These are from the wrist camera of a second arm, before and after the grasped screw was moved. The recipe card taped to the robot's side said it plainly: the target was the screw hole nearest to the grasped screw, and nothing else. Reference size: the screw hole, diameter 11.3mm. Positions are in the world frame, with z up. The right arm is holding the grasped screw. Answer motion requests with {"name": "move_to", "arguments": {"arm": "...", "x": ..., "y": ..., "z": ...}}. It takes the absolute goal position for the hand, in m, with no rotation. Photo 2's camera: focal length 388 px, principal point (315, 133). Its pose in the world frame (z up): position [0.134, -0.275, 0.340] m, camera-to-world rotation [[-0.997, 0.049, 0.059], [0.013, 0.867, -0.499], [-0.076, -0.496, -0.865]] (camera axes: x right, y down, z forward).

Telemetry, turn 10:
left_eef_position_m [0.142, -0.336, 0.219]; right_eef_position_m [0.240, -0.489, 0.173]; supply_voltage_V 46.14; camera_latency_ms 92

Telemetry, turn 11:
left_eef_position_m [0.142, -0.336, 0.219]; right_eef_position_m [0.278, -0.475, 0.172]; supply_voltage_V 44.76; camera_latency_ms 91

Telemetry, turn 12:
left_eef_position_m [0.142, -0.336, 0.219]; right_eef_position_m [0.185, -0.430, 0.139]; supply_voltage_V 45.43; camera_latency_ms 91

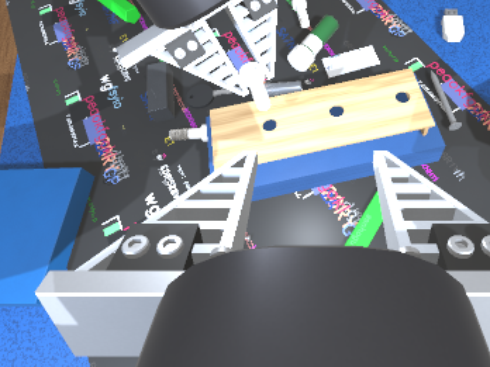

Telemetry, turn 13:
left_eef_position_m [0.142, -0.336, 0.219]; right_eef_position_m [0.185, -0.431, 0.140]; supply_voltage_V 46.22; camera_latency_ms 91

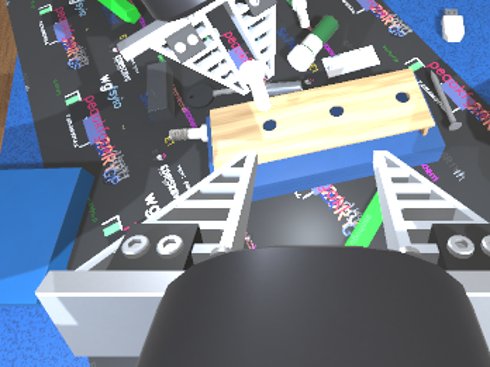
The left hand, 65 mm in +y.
{"name": "move_to", "arguments": {"arm": "left", "x": 0.142, "y": -0.271, "z": 0.219}}
